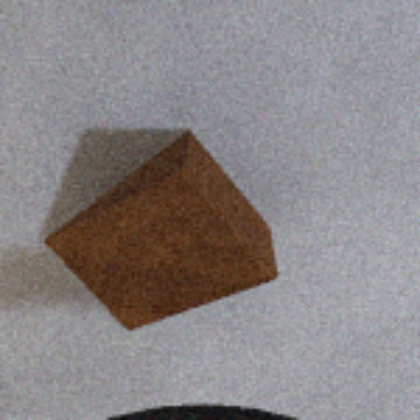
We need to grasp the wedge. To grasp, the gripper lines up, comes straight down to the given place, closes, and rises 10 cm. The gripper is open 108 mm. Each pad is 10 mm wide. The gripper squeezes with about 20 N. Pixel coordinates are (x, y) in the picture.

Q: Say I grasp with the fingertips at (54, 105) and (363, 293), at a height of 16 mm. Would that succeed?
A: Yes
